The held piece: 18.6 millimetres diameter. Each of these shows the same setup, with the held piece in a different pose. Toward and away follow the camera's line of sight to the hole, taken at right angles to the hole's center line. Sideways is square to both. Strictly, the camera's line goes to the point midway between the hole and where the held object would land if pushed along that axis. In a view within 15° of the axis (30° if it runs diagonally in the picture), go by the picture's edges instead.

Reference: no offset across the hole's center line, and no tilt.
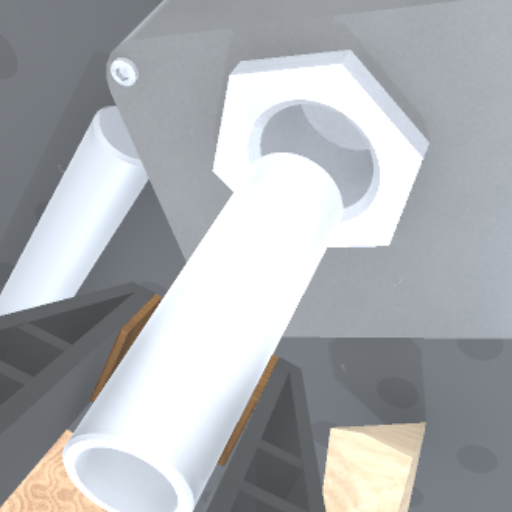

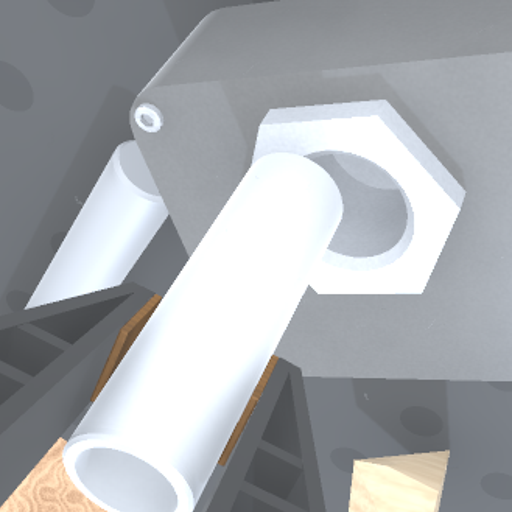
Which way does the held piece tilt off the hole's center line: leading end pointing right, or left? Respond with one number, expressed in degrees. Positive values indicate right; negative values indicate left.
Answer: 1
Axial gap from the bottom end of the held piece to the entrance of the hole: 1.9 mm
